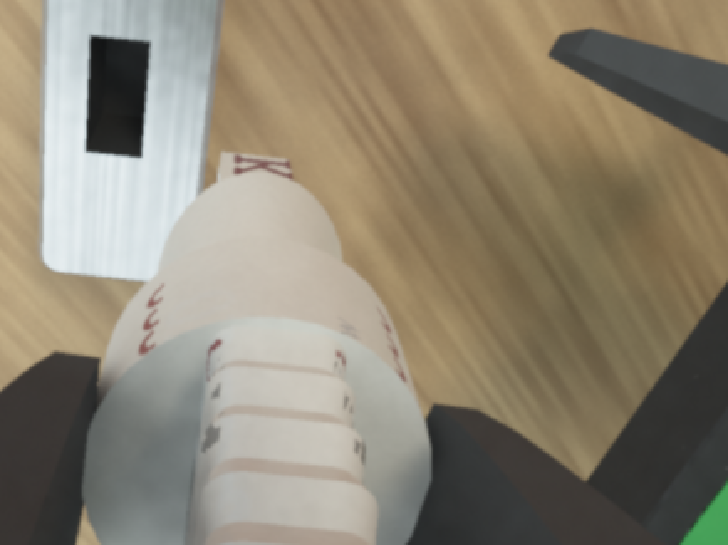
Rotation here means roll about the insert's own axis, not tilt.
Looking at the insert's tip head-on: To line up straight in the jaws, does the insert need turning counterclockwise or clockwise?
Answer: counterclockwise
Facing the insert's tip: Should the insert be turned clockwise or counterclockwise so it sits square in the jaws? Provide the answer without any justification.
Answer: counterclockwise
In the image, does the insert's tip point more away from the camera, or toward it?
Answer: away
